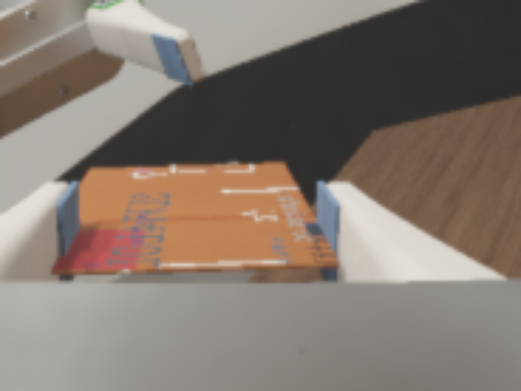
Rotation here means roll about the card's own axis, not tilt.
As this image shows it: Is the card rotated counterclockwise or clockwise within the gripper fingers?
counterclockwise

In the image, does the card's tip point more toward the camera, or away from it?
away
